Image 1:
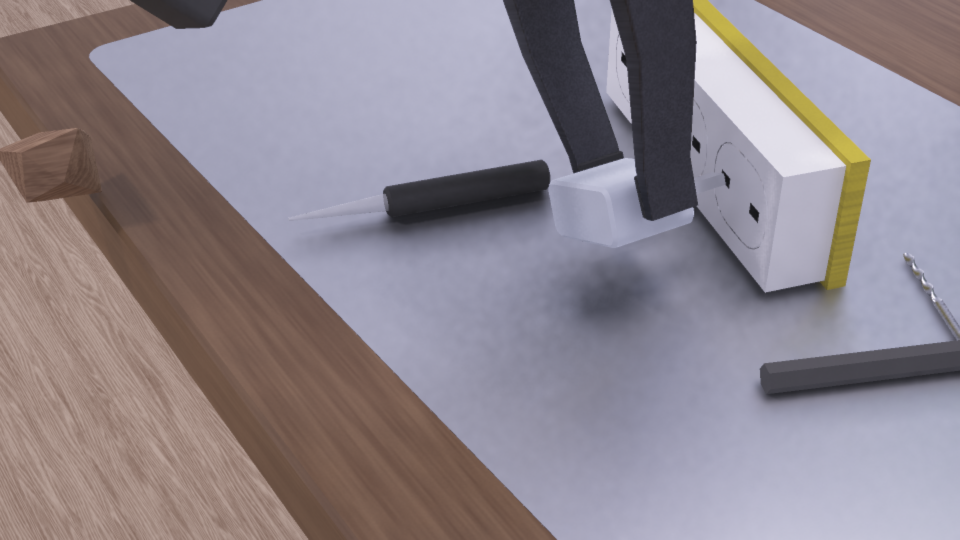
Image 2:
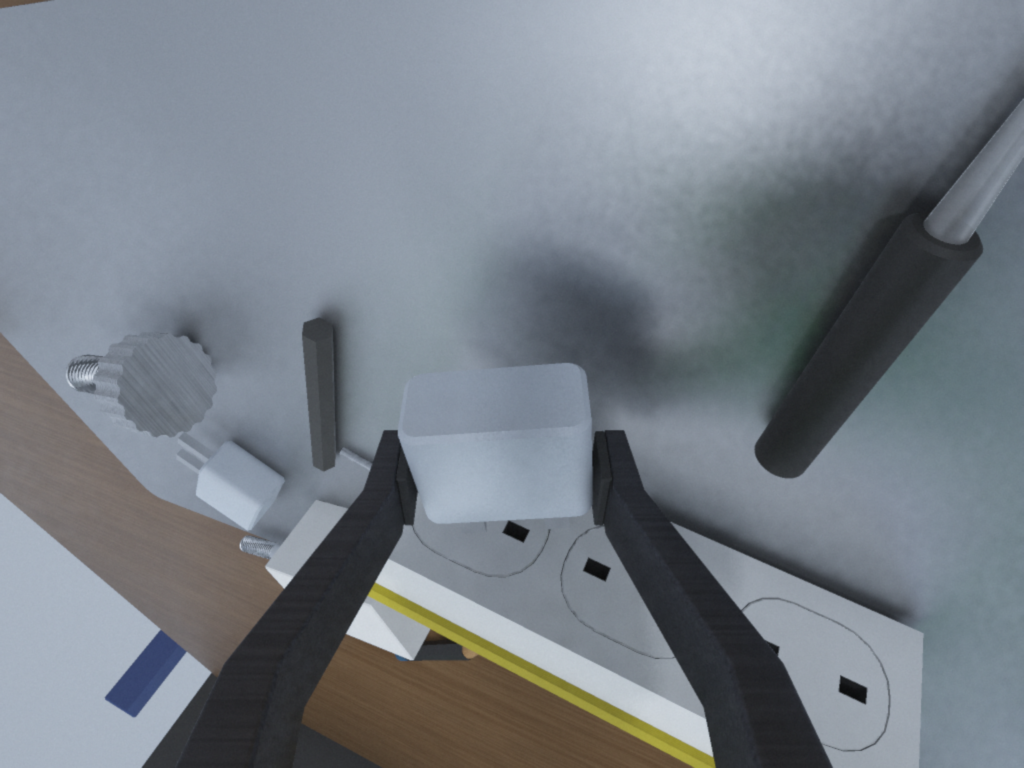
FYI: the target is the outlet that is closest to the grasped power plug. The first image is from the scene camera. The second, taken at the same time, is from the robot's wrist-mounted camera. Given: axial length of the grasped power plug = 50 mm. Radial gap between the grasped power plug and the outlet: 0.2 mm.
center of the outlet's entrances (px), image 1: (739, 195)
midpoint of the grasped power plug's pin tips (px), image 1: (701, 175)
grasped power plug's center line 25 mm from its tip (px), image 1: (641, 194)
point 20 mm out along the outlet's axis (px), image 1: (686, 205)
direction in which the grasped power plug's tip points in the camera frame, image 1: [0.87, -0.28, 0.40]
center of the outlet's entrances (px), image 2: (481, 515)
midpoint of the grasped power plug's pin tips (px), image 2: (515, 524)
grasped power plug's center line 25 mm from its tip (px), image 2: (505, 469)
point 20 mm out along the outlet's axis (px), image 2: (484, 478)
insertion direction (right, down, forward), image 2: [-0.08, 0.64, 0.76]
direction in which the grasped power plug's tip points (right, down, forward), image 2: [0.11, 0.70, 0.71]
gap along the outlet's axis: 9.6 mm
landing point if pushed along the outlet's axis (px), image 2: (512, 540)
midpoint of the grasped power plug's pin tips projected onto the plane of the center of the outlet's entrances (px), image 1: (726, 171)
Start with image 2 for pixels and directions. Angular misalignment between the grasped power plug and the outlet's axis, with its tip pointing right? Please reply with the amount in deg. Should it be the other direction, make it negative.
11.1
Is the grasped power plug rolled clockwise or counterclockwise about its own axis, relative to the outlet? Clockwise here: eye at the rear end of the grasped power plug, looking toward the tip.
counterclockwise
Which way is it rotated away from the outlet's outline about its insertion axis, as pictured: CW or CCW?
CCW
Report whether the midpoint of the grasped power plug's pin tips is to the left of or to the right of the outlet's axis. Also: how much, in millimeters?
right, 9.9 mm
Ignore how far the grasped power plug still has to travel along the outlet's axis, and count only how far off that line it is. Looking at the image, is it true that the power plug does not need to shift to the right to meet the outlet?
Yes
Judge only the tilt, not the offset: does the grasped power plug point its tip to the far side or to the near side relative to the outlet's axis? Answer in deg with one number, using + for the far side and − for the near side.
-3.1
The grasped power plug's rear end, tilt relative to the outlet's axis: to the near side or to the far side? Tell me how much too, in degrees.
far side, 3.1 degrees
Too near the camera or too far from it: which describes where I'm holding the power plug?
Too near the camera.
